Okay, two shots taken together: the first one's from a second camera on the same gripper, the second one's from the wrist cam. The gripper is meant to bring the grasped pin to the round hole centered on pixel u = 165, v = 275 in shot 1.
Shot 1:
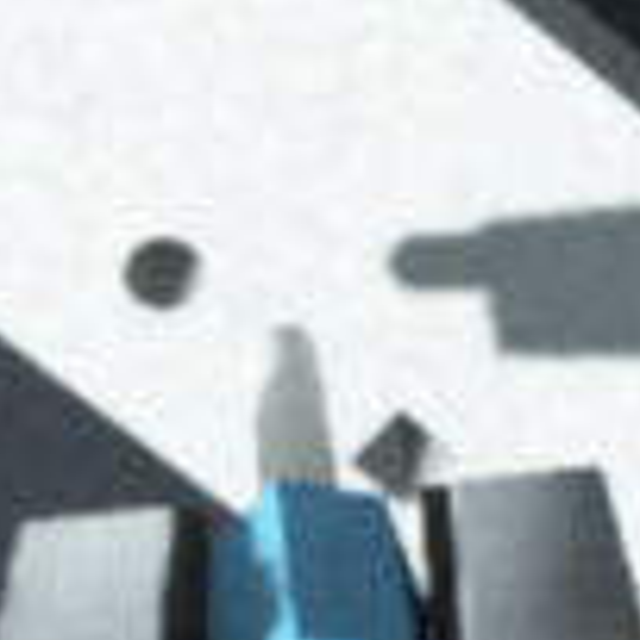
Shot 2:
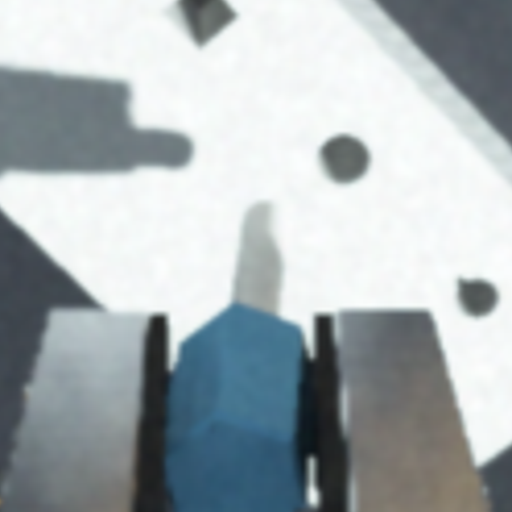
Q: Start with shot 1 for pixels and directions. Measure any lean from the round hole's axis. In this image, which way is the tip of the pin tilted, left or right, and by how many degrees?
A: Left, 4 degrees

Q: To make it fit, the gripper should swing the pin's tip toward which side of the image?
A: Right

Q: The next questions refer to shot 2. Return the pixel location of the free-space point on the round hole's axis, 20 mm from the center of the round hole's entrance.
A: [353, 258]

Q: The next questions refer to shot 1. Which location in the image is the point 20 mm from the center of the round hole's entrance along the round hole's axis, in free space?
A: [150, 422]

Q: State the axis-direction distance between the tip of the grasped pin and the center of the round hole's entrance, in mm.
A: 12 mm

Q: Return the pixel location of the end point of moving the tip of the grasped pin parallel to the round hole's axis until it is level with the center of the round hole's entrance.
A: [282, 263]

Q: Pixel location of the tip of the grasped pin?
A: [281, 351]

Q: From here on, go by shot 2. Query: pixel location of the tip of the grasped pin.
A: [266, 219]

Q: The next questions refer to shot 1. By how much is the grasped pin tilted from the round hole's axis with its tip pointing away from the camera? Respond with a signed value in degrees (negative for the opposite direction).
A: 0

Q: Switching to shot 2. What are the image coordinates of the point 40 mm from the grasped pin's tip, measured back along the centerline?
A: [235, 465]

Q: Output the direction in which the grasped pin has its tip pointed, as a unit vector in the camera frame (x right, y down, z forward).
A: [0.09, -0.36, 0.93]

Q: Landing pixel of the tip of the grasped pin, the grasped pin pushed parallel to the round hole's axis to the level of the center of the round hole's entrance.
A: [264, 159]

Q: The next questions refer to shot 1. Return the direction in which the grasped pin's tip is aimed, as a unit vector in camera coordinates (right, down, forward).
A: [-0.06, -0.36, 0.93]

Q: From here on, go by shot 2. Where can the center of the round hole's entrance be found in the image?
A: [342, 160]

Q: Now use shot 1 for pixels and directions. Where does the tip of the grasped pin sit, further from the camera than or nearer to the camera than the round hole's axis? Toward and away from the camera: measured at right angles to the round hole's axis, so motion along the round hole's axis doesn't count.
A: nearer

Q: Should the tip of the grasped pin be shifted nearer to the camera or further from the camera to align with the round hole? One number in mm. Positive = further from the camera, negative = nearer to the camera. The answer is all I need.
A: 1

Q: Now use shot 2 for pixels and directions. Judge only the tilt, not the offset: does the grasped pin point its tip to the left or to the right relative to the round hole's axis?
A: right

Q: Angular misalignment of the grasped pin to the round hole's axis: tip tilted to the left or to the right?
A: right
